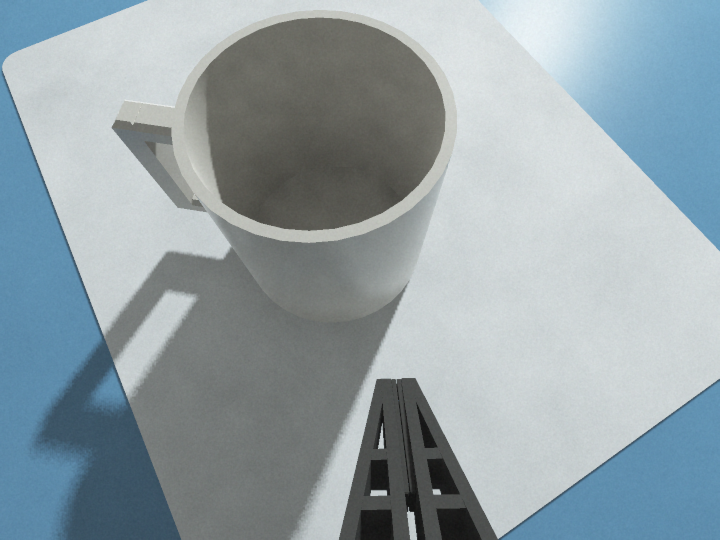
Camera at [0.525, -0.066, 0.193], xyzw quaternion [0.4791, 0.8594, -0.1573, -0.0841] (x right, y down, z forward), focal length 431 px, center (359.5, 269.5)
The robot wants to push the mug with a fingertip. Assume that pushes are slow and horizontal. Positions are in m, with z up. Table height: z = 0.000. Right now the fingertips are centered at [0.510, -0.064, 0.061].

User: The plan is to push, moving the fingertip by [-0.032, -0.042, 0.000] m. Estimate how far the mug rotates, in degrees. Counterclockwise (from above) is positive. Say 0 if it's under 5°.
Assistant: 0

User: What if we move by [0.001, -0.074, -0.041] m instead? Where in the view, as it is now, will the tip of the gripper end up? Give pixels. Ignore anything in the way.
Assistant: [233, 302]

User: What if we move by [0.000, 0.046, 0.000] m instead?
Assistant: [538, 476]

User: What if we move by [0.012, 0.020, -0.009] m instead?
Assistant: [431, 463]

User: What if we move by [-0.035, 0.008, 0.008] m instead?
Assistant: [479, 298]
